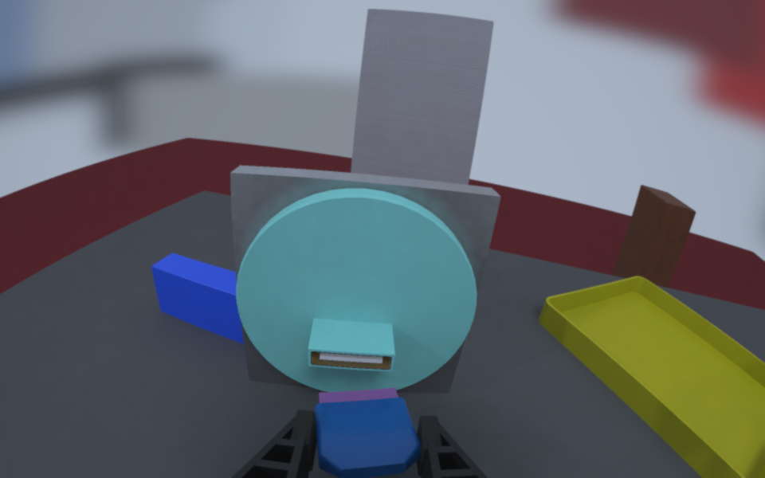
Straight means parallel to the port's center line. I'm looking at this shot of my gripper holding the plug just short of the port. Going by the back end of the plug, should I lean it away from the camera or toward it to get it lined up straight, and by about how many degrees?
Away from the camera, 6°
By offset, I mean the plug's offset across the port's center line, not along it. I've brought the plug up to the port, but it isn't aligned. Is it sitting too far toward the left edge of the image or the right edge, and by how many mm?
The right edge, 3.1 mm
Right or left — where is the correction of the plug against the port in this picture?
Left
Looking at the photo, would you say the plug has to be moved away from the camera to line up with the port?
No
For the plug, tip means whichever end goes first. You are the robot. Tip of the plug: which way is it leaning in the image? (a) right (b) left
b
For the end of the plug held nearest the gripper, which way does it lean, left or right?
right
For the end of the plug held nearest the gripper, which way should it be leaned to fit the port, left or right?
left
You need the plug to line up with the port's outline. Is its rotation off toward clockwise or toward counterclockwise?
It's off toward counterclockwise.
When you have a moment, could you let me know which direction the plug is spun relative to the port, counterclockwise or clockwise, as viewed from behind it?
Counterclockwise
